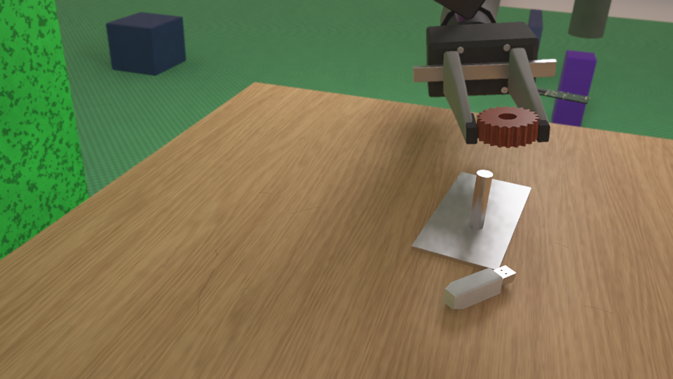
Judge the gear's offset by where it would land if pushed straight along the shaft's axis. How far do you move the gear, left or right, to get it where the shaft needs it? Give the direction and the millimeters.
8 mm left

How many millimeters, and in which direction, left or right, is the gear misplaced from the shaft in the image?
8 mm, right

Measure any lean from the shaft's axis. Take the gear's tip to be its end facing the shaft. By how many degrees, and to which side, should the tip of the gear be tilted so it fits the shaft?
7° to the left

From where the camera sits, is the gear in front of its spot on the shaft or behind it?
in front

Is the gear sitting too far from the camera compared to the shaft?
No

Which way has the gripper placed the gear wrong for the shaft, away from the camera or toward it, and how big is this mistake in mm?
Toward the camera, 11 mm.
